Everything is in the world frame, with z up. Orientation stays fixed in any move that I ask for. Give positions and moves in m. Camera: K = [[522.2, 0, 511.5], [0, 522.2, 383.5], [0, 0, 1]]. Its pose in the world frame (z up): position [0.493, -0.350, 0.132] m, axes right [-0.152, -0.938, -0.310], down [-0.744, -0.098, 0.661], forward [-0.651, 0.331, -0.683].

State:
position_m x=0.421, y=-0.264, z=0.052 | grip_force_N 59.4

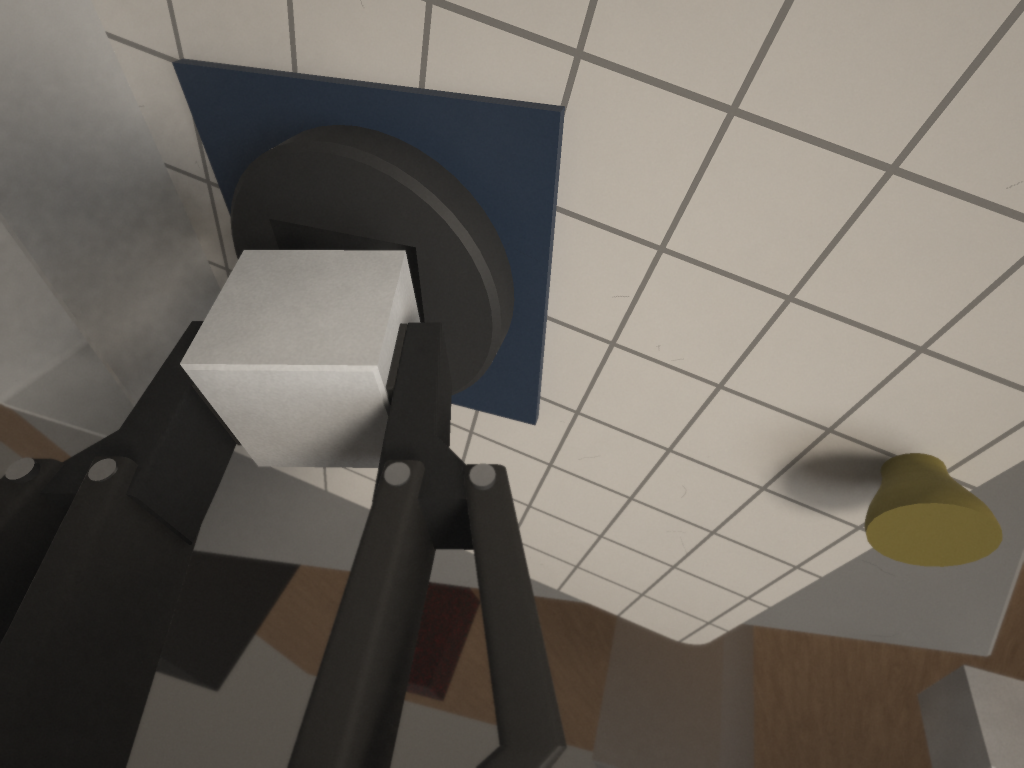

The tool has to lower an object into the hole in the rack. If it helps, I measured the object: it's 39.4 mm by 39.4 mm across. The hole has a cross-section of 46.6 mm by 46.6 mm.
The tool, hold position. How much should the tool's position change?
x=0.000, y=0.000, z=0.000

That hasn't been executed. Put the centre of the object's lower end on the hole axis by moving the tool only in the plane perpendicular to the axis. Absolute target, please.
x=0.412, y=-0.253, z=0.052
